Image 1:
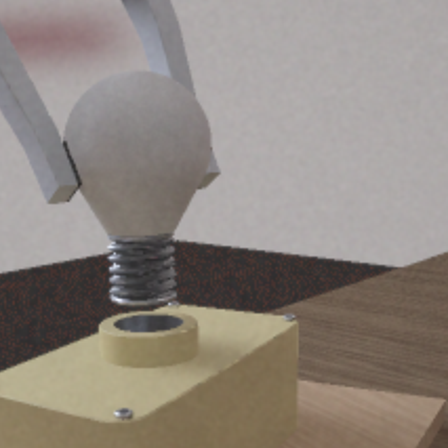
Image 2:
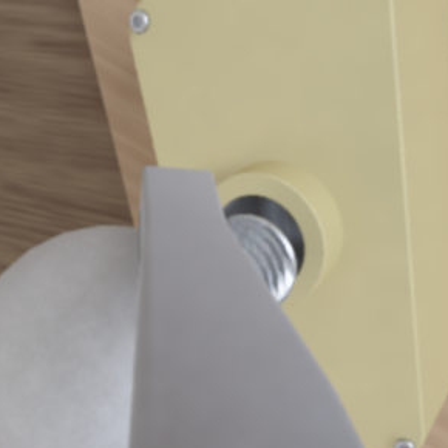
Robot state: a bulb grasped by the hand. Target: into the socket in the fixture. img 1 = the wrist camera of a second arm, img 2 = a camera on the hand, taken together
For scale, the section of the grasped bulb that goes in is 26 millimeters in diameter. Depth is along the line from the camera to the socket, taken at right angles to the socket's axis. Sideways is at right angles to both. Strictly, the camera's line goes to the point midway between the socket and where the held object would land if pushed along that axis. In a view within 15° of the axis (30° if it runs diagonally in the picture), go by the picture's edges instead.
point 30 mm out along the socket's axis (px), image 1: [145, 245]
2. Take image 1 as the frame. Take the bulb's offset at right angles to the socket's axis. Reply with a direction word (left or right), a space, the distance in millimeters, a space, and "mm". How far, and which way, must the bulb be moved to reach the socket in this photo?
right 1.5 mm
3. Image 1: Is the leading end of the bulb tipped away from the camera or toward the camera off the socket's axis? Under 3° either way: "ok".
ok
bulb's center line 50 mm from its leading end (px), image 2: [139, 351]
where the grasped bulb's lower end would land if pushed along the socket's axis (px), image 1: [144, 321]
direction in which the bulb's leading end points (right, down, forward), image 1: [0.03, 0.99, 0.16]
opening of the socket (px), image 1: [148, 322]
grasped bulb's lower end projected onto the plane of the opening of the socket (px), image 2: [267, 249]
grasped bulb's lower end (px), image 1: [143, 298]
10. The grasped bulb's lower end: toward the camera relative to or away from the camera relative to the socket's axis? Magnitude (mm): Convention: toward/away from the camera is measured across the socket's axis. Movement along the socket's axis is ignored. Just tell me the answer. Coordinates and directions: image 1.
away, 2.6 mm
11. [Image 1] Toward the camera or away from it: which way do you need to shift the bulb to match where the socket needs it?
Toward
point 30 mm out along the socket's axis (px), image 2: [199, 289]
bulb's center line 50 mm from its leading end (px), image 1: [138, 167]
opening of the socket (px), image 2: [257, 245]
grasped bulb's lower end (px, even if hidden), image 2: [251, 261]
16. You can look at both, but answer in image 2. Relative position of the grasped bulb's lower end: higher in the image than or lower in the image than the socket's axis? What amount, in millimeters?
lower, 2.5 mm
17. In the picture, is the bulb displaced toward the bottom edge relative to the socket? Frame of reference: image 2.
Yes
